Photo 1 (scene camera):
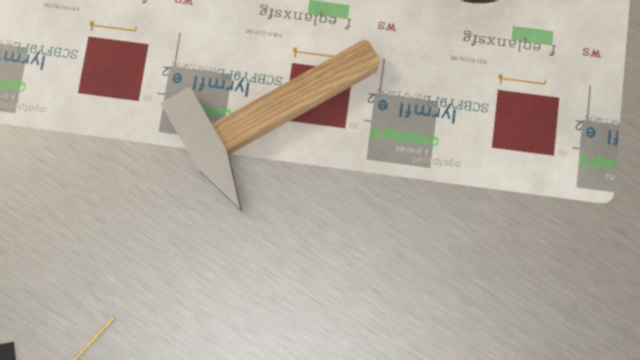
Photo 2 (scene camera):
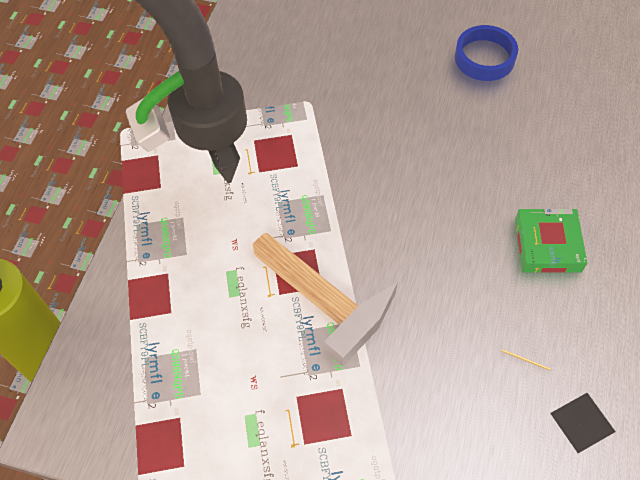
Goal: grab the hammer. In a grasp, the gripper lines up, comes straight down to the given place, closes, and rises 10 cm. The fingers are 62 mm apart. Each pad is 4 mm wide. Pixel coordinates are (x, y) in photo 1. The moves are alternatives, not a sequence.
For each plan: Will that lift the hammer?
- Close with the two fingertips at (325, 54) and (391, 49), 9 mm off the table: No
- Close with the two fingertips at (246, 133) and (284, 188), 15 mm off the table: No
